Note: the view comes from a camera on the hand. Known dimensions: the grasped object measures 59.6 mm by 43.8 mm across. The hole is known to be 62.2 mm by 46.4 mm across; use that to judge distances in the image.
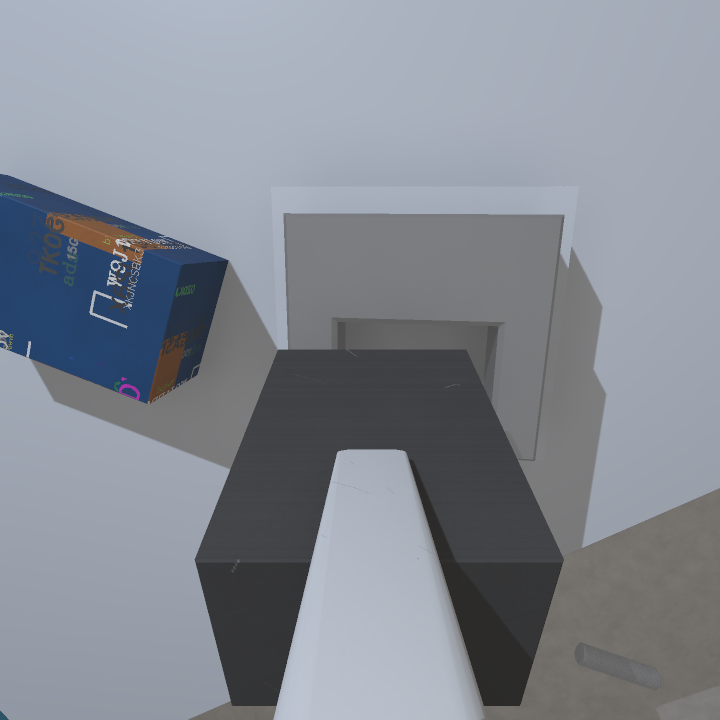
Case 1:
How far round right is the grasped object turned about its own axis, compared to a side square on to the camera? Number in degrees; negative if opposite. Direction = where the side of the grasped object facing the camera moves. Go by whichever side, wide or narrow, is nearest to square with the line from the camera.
2

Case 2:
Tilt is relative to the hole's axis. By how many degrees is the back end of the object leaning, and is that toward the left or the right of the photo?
7°, toward the right.

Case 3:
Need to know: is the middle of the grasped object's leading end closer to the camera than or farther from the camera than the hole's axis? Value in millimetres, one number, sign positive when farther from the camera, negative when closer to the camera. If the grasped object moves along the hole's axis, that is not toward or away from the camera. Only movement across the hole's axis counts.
1.5

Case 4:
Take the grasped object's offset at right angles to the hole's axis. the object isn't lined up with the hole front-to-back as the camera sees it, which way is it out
back, away from the camera

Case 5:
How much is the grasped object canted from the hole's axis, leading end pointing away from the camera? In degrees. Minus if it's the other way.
-12

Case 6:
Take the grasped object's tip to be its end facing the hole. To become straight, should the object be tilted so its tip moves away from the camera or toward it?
It should be tilted so its tip moves away from the camera.
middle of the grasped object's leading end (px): x=371, y=407
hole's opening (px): x=414, y=382
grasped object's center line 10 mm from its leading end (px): x=372, y=424
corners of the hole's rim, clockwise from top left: x=336, y=322, x=499, y=327, x=489, y=440, x=337, y=432
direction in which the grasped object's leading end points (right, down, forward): [0.00, -0.46, 0.89]
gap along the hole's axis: 28.3 mm
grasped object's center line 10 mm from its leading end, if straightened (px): x=368, y=418
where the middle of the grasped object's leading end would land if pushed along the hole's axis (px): x=377, y=382
